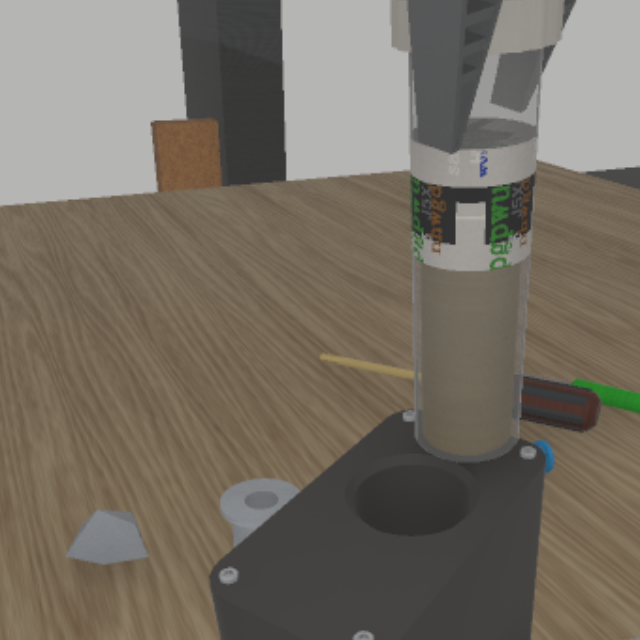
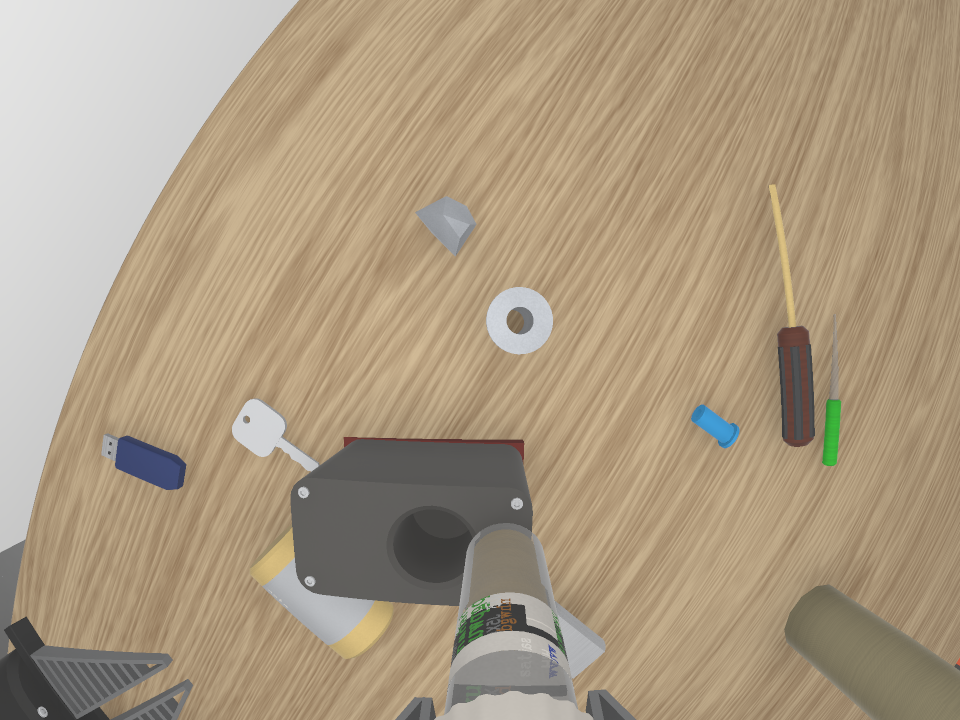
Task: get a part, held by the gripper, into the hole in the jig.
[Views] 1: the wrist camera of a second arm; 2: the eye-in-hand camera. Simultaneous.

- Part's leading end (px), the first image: (466, 435)
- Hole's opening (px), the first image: (412, 492)
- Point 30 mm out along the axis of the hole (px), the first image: (410, 383)
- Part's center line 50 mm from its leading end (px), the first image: (470, 250)
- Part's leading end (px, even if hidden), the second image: (505, 557)
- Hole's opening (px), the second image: (432, 549)
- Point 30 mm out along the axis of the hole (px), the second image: (420, 588)
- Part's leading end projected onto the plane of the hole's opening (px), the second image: (505, 555)
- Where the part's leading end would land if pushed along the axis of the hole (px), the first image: (466, 443)
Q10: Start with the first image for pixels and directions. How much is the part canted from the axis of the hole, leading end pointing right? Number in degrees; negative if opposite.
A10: 0.0
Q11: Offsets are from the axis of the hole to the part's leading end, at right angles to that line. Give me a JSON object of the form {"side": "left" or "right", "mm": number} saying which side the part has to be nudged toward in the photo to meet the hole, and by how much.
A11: {"side": "left", "mm": 13.4}
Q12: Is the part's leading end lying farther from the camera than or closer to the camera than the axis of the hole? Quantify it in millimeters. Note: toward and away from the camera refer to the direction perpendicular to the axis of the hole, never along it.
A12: Farther, 21.1 mm
